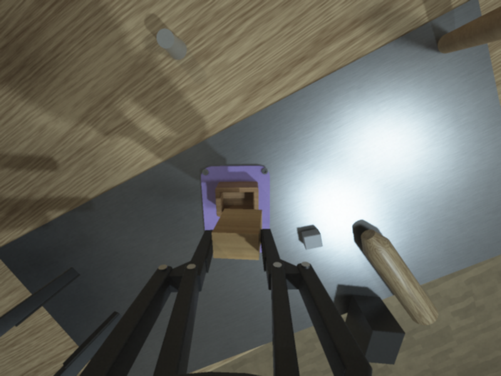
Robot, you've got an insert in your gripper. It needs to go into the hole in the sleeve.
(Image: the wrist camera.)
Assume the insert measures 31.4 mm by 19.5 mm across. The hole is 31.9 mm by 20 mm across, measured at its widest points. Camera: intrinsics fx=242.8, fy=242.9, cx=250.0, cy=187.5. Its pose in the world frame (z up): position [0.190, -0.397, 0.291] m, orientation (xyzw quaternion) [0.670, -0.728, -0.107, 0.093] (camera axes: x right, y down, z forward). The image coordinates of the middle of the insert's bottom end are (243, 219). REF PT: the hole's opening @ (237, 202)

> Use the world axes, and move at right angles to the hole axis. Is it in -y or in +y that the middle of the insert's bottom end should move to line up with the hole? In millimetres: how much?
+y, 7.2 mm
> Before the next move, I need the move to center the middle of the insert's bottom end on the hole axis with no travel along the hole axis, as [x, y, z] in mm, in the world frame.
[3.2, 7.2, 0.0]
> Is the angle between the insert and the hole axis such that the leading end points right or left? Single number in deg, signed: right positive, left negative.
+5.1
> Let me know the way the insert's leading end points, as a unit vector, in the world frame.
[0.00, -0.09, -1.00]
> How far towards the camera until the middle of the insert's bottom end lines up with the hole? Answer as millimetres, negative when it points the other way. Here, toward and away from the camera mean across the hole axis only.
+1.5
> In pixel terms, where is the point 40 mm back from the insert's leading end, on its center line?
(236, 244)
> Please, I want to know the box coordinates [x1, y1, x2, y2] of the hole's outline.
[220, 192, 253, 212]
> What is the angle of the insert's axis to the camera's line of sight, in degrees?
25.6°
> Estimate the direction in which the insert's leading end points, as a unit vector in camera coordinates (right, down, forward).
[0.10, -0.29, 0.95]
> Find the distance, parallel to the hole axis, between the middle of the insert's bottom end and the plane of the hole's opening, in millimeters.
Hard to tell from this far: about 32 to 57 mm. A closer look would help.
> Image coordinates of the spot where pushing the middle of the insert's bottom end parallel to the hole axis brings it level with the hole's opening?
(244, 204)
